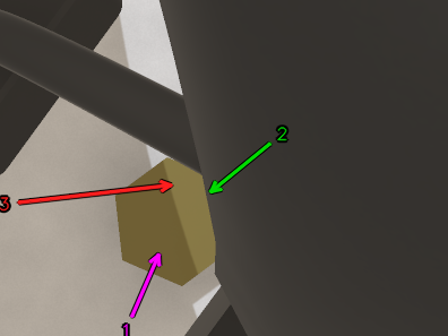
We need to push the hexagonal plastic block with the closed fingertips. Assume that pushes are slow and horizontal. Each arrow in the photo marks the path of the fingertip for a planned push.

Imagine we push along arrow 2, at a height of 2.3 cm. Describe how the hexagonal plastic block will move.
It slides along with almost no turn.

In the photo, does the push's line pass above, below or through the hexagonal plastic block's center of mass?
Through it

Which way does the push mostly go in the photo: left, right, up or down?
left

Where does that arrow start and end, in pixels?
From (269, 143) to (211, 191)
